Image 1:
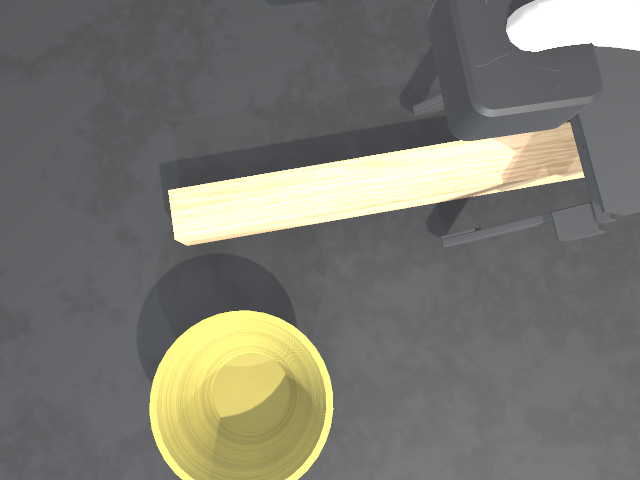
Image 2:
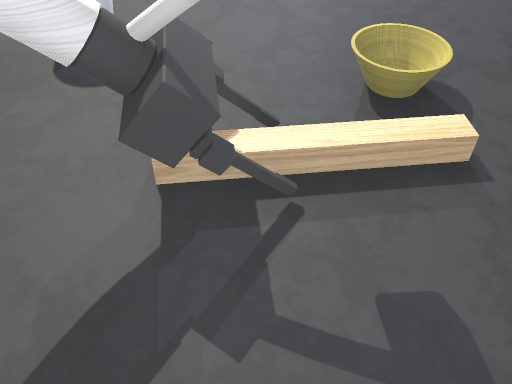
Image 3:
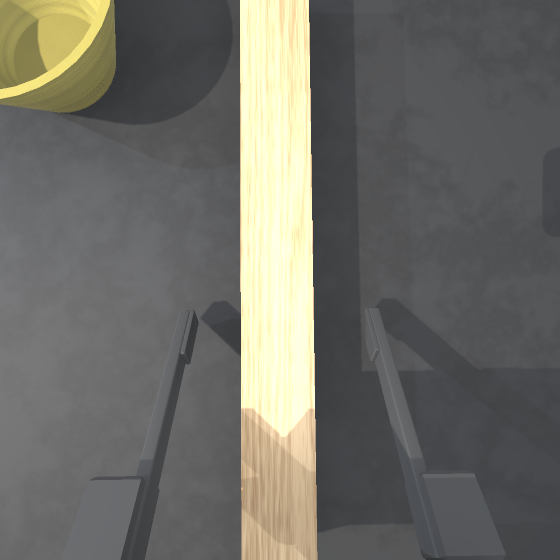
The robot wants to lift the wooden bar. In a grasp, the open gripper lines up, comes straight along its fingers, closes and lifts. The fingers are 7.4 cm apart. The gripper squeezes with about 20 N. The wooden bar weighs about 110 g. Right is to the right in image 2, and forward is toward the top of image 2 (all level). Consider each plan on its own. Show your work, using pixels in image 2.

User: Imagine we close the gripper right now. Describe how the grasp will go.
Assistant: Open fingertips: [277, 126] and [292, 187]
Their height above the table: 0.9 cm
Way in: clear.
The fingers overlap it by 3.2 cm from their tips.
Width at the pads: 2.7 cm
Once gripped, the pads press on it head-on.
Weight: about 110 g
Center of mass: [314, 148]
The pads can hold that.
Answer: It's held firmly, and lifts cleanly.

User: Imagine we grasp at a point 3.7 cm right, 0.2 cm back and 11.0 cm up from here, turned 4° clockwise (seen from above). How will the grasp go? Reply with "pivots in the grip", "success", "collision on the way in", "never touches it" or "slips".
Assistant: Open fingertips: [341, 0] and [364, 55]
Their height above the table: 11.8 cm
Way in: clear.
Between the pads: nothing. They close 11.6 cm to the side of it.
Answer: never touches it

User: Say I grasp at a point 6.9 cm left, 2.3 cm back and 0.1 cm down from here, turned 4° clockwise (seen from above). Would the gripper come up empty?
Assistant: Open fingertips: [196, 144] and [192, 210]
Their height above the table: 0.7 cm
Way in: clear.
The fingers overlap it by 3.4 cm from their tips.
Width at the pads: 3.0 cm
Once gripped, the pads press on it about 5° from head-on.
Weight: about 110 g
Center of mass: [314, 148]
The pads can hold that.
Answer: No
